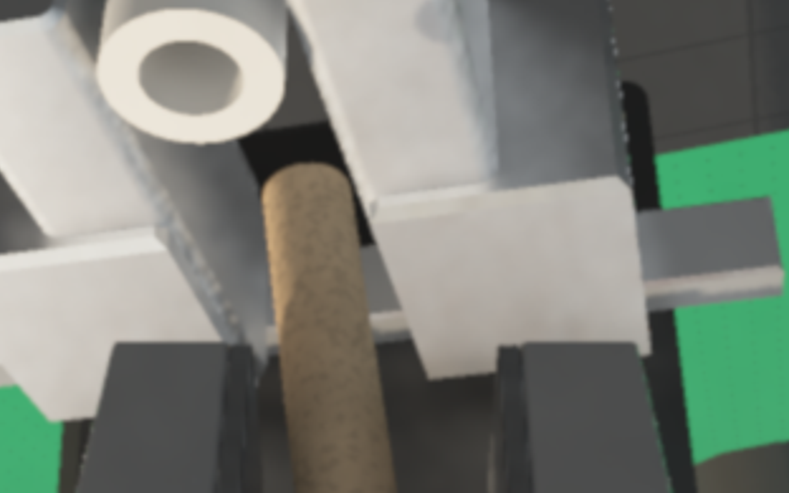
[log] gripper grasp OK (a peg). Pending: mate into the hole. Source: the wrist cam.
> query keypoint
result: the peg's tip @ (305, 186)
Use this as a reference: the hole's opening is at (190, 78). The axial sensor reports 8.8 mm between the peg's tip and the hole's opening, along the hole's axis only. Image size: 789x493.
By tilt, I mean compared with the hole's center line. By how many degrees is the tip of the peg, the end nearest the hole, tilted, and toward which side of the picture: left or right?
7° to the left
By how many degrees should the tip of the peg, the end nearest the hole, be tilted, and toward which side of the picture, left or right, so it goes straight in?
7° to the right
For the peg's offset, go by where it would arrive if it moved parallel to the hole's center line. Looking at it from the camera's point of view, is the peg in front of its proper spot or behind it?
behind
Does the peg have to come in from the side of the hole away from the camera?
Yes
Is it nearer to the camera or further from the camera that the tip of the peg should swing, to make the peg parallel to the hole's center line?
Nearer
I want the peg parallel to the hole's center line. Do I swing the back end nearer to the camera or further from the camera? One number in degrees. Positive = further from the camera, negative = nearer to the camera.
4
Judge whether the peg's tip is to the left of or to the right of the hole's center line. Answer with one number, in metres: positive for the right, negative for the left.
0.0091
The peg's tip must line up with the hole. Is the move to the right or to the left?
Left
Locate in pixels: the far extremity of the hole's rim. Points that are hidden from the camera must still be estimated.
(189, 115)
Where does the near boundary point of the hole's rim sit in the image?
(192, 40)
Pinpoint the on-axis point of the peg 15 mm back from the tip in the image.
(326, 342)
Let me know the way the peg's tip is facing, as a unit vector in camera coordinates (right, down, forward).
[-0.12, -0.77, 0.63]
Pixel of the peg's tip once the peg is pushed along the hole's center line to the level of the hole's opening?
(309, 100)
